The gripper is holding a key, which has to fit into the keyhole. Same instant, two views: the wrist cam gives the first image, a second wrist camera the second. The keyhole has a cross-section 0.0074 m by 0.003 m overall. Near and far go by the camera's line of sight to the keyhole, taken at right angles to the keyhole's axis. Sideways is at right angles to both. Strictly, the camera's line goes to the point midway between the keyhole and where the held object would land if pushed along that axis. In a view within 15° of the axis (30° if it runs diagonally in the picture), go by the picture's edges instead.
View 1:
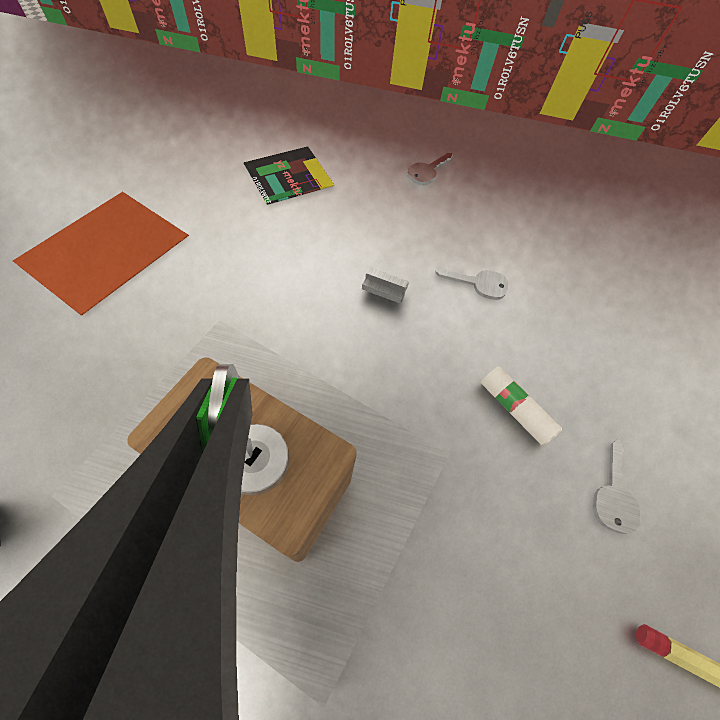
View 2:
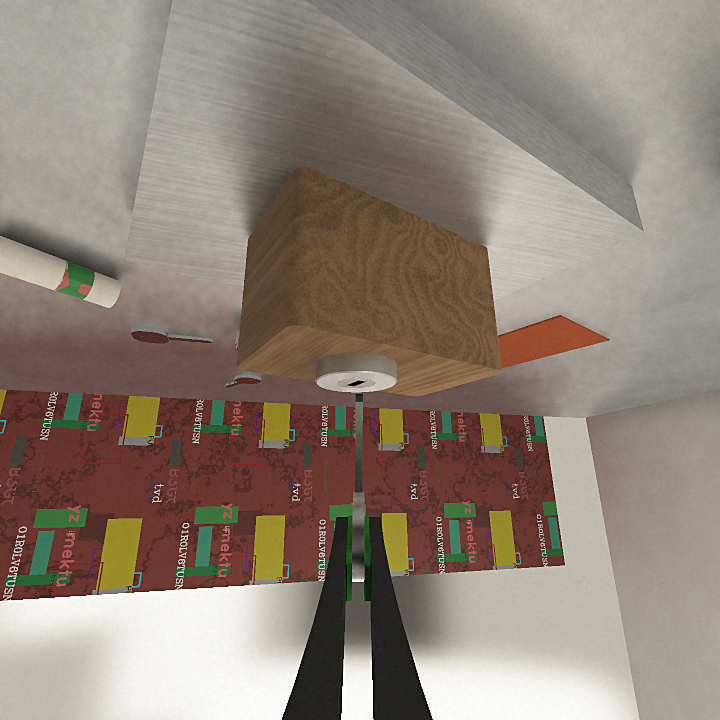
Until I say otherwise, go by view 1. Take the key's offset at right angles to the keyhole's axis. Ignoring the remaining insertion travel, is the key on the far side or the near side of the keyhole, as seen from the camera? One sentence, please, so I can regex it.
It is on the far side.
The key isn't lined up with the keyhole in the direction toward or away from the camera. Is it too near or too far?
Too far
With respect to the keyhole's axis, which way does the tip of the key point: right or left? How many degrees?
1 deg left
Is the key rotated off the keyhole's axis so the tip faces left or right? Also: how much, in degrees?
1 deg left
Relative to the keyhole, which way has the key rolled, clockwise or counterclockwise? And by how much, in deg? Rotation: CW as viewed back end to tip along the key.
33 deg counterclockwise
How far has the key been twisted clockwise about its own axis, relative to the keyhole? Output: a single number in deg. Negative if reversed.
-33
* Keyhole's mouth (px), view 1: (253, 456)
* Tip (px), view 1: (249, 451)
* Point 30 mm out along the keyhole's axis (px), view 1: (238, 431)
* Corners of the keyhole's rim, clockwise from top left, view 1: (256, 446), (262, 450), (250, 466), (244, 462)
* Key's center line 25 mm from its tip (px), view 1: (237, 428)
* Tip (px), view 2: (359, 394)
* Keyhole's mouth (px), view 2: (356, 383)
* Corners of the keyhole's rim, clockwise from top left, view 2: (346, 385), (358, 380), (366, 381), (354, 386)
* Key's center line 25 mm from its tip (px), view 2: (358, 474)
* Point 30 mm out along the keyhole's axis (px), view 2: (356, 479)
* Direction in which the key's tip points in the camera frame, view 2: [0.01, -0.96, 0.29]
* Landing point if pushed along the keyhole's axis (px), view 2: (359, 383)
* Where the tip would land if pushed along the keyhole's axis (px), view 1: (251, 454)
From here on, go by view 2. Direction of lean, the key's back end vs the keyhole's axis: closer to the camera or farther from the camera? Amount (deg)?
1 deg farther
